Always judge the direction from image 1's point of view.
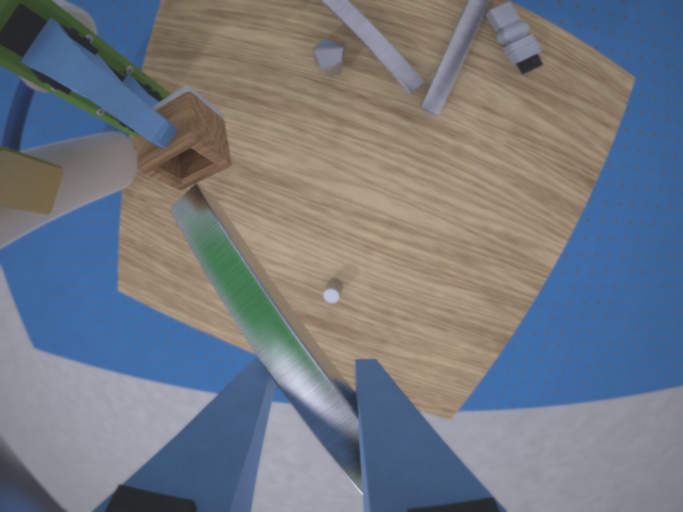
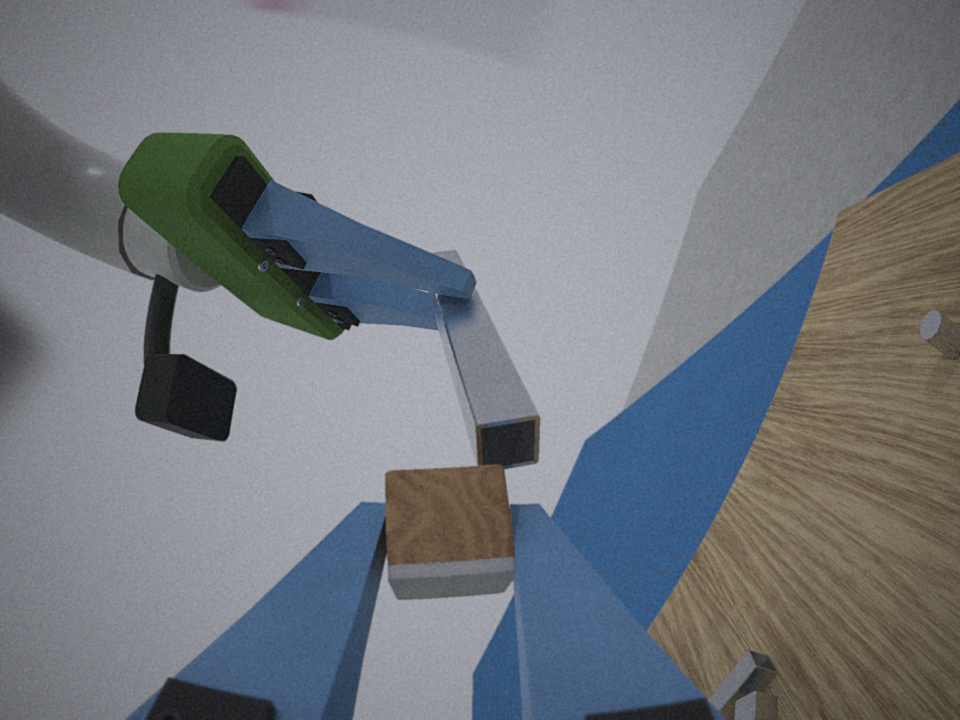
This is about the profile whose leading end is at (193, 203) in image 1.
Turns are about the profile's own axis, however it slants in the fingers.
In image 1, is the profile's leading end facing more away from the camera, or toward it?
Away
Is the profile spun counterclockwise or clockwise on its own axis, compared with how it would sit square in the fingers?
Counterclockwise
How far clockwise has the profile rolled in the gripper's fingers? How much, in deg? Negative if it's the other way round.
-18
